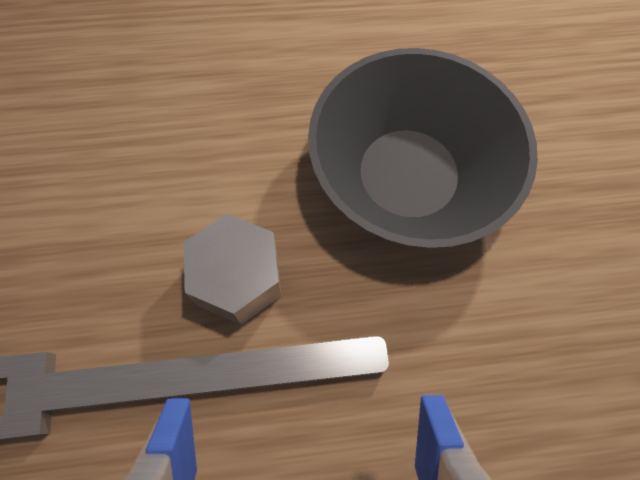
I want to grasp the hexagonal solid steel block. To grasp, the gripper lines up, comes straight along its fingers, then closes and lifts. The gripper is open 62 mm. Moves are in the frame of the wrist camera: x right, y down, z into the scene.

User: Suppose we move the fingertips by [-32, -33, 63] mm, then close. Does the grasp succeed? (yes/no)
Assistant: no
